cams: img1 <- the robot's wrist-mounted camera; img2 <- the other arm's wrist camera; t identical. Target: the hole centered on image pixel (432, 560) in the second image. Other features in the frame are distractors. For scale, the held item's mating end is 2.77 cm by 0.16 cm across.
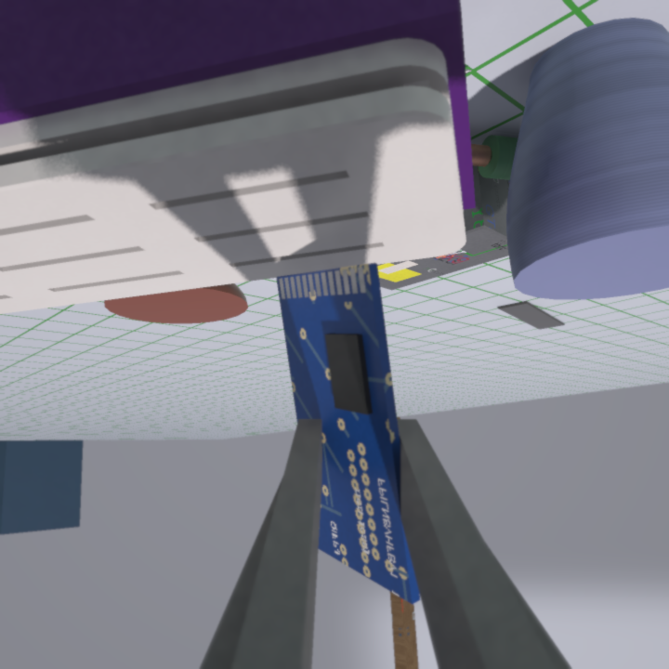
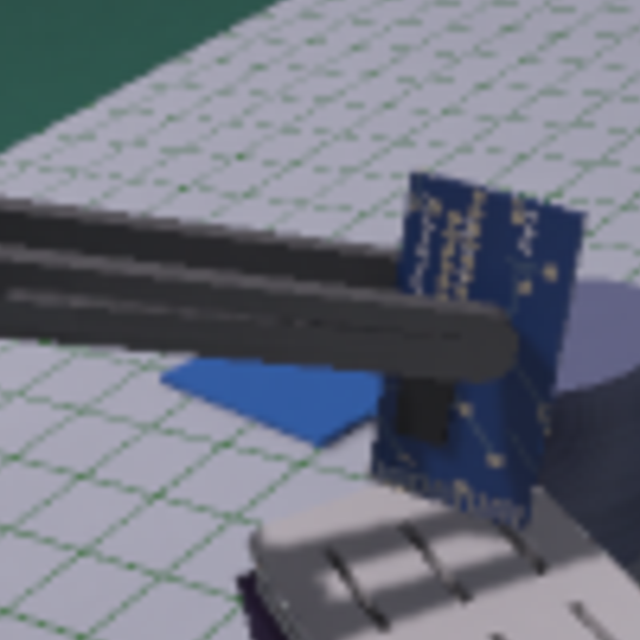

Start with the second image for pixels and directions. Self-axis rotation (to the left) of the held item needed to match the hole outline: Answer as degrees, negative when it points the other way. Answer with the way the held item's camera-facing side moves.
44
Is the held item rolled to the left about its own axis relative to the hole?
No
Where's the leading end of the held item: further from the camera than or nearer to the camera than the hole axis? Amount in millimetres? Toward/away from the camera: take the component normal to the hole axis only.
Further, 6 mm
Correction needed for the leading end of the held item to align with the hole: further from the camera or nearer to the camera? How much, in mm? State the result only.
Nearer, 6 mm
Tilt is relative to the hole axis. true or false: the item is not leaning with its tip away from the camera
true
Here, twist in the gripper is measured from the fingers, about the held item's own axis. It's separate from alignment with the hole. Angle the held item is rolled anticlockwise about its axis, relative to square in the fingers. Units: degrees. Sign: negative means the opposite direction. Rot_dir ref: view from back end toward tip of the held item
-33
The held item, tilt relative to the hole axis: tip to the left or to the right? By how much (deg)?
Left, 18 degrees
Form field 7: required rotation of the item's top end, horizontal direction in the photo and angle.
Left, 18°
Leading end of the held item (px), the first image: (320, 270)
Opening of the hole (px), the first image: (279, 227)
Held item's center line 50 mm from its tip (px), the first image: (361, 567)
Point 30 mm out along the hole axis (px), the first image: (285, 422)
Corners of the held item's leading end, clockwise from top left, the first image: (276, 276), (368, 263), (377, 262), (283, 275)
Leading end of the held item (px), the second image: (446, 504)
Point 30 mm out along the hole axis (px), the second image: (401, 394)
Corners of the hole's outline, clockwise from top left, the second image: (395, 523), (406, 519), (473, 600), (461, 604)
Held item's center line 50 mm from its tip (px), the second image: (497, 196)
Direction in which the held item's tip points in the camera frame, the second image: [-0.15, 0.87, 0.47]
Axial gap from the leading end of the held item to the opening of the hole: 6 mm
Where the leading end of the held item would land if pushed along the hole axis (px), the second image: (452, 535)
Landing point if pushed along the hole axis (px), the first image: (319, 235)
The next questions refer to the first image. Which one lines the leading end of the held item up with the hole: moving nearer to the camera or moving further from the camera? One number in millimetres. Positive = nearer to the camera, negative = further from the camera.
4
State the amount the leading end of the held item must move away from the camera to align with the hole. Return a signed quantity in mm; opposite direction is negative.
-4
